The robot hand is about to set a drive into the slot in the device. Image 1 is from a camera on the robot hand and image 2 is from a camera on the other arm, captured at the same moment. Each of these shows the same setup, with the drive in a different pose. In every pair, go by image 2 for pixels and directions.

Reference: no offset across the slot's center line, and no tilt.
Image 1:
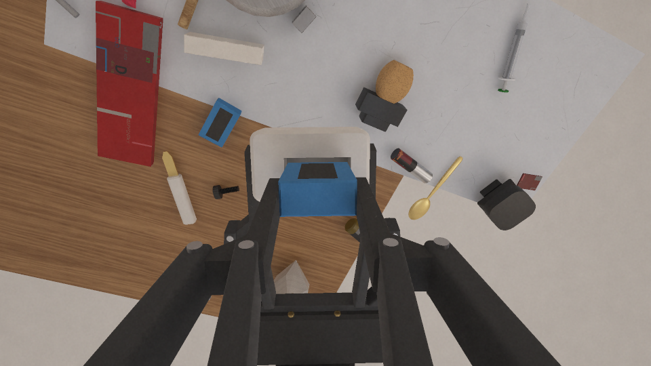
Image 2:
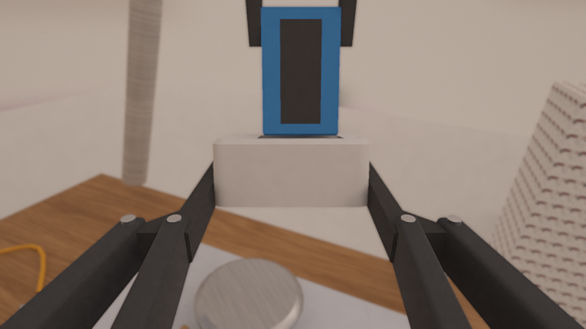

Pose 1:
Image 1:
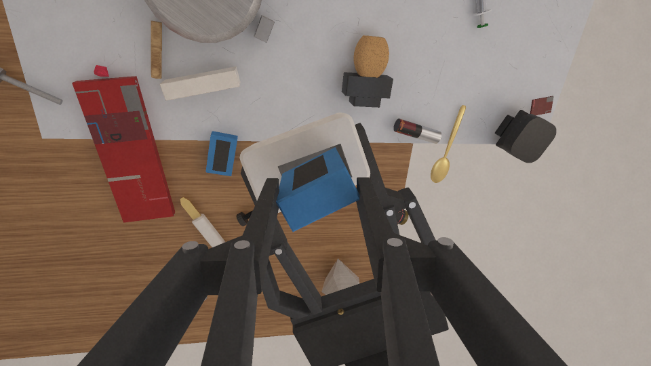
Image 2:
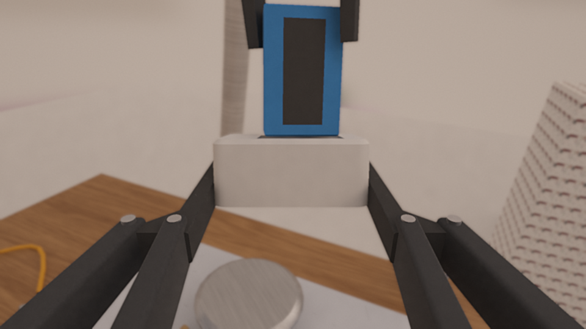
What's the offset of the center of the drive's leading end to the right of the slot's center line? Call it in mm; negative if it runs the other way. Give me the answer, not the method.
-0.1
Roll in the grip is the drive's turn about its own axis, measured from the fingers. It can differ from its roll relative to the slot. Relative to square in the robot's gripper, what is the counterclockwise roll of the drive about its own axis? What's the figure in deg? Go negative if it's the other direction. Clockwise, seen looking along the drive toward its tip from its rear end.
26
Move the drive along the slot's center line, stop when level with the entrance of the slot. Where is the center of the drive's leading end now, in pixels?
(299, 136)
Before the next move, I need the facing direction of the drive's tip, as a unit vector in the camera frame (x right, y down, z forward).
[-0.02, 0.97, 0.22]

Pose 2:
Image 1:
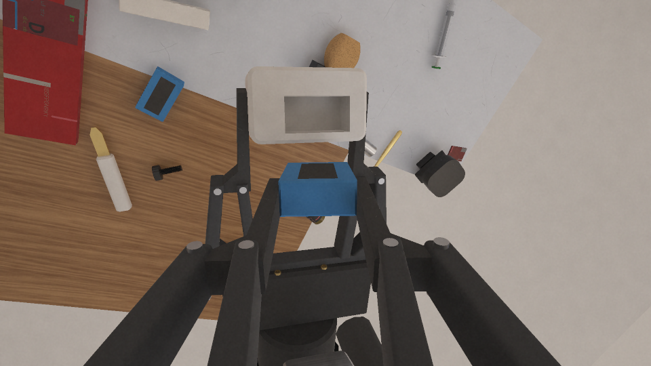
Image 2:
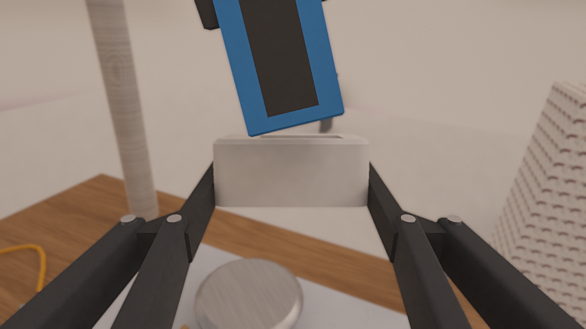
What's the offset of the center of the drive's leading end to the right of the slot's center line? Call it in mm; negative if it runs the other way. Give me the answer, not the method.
-1.4
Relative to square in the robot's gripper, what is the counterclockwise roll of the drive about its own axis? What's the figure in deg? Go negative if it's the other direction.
0
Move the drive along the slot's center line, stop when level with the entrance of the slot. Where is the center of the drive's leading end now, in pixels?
(296, 143)
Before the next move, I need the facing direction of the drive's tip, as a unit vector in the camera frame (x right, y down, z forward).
[0.23, 0.96, 0.15]

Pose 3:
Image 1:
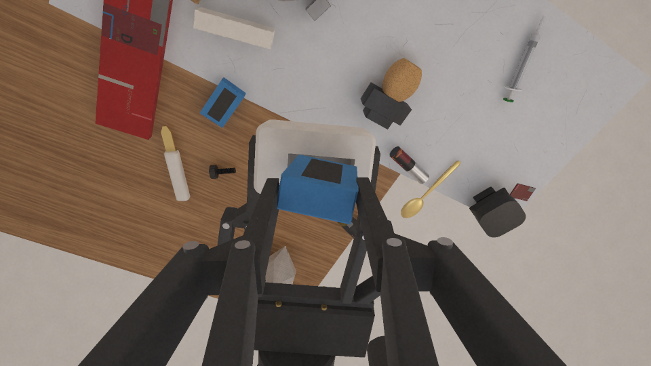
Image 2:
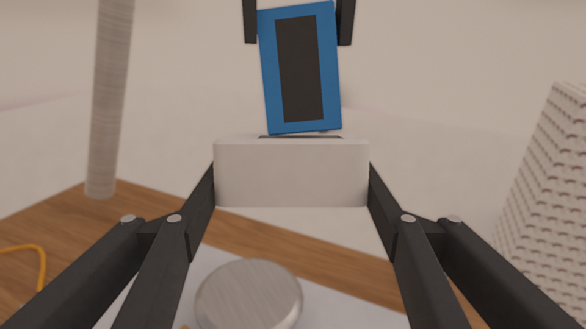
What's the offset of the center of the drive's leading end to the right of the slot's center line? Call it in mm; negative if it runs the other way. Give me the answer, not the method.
2.6
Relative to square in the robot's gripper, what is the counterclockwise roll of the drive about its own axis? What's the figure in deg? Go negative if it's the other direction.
-12
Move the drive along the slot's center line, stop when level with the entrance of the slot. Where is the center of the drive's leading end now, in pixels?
(305, 136)
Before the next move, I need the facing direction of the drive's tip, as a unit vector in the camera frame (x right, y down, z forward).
[0.09, 0.98, 0.16]

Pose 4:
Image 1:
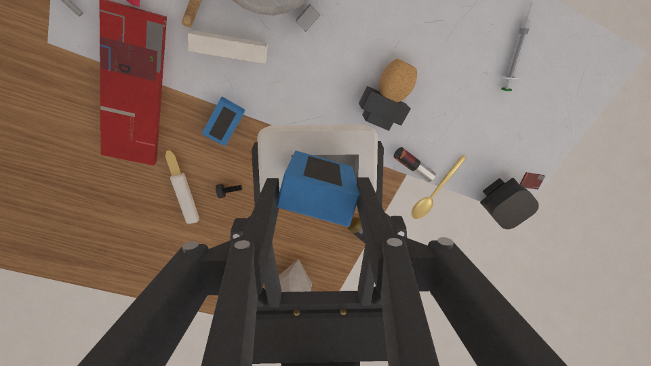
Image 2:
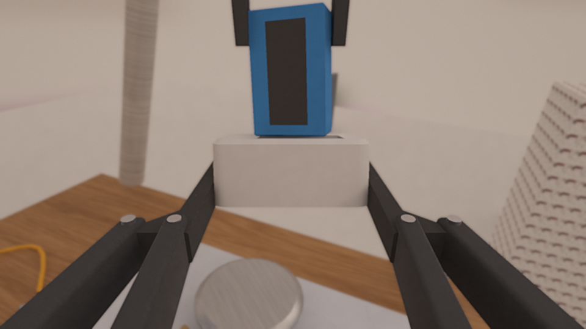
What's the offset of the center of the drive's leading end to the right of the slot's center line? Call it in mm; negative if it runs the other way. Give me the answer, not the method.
-2.8
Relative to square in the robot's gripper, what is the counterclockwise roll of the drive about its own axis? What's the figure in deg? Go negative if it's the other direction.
-17
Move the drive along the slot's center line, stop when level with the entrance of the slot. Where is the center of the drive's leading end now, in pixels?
(293, 136)
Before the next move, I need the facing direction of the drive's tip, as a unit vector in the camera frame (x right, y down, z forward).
[0.03, 0.97, 0.23]
